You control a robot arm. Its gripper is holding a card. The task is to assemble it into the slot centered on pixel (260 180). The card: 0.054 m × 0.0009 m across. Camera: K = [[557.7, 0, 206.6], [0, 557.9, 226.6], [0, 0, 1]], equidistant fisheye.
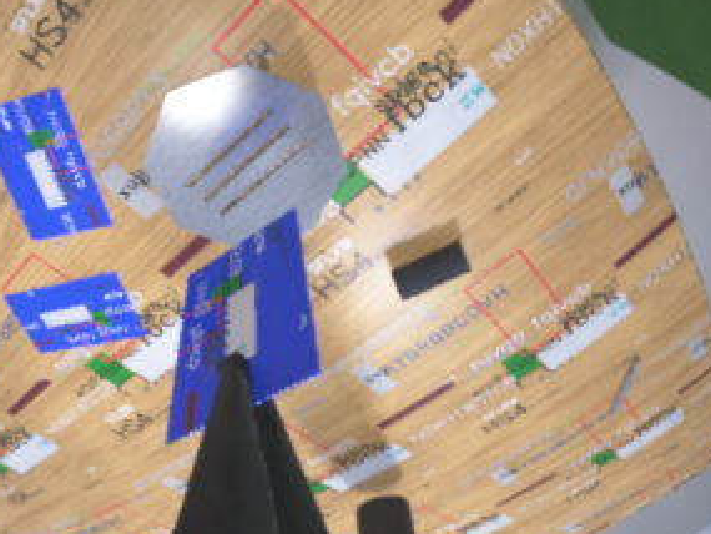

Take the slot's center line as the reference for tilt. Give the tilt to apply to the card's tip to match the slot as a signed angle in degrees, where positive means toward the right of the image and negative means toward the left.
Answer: +1.9°
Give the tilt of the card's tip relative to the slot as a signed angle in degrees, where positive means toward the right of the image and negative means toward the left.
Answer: -1.9°
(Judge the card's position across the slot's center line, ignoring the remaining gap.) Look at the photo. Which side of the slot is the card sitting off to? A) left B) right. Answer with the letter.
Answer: A
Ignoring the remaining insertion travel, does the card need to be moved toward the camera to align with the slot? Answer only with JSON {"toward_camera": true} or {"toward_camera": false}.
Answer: {"toward_camera": true}
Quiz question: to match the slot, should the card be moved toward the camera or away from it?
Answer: Toward it
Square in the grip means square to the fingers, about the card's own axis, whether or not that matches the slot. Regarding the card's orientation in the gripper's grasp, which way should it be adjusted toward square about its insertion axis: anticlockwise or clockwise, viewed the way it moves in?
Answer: Anticlockwise
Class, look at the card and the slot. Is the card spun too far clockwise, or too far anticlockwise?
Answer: clockwise
